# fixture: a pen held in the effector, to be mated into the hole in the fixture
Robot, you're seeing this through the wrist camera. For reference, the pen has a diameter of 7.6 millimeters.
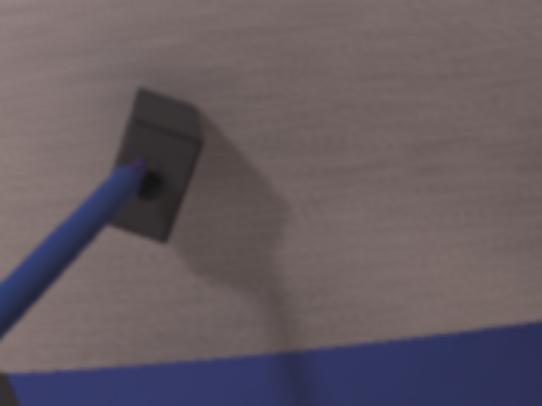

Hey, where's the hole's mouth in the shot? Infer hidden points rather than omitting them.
(147, 185)
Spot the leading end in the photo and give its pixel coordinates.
(148, 157)
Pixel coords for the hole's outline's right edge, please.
(164, 187)
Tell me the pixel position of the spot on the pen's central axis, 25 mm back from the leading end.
(109, 198)
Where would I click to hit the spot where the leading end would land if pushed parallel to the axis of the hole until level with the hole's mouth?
(149, 154)
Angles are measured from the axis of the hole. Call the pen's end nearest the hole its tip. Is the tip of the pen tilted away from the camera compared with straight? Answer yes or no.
no
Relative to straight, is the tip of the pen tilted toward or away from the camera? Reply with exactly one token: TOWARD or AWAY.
TOWARD
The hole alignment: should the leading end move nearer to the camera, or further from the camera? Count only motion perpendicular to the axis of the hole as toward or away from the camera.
Further
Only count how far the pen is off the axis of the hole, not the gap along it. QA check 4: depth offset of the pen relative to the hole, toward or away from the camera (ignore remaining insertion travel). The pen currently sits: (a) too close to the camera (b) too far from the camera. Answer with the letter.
a
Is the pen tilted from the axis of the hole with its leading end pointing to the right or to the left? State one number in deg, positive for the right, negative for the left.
19
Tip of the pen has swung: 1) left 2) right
2
